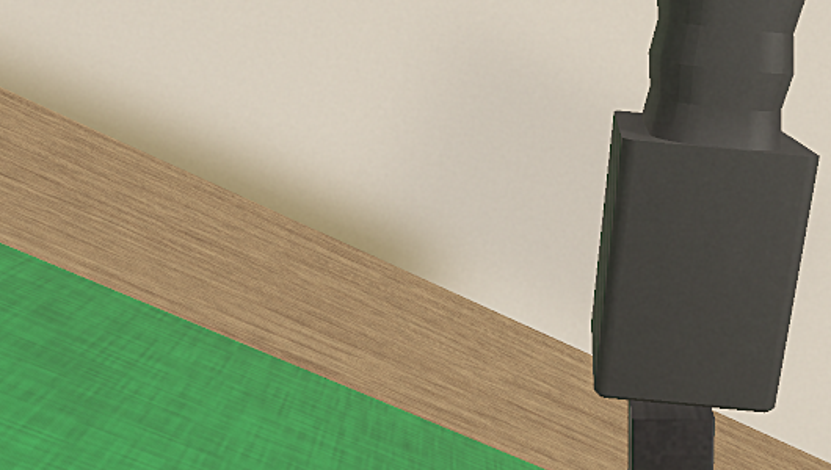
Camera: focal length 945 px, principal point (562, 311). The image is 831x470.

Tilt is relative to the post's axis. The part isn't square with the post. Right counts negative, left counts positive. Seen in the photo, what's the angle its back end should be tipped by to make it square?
6°

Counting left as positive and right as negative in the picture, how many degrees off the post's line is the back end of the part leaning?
-6°

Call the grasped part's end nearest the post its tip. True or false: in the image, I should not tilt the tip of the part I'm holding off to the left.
True

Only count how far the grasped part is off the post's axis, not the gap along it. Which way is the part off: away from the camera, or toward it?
toward

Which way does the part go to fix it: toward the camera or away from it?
Away from the camera, 2.2 mm.

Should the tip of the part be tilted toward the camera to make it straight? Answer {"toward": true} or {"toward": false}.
{"toward": true}
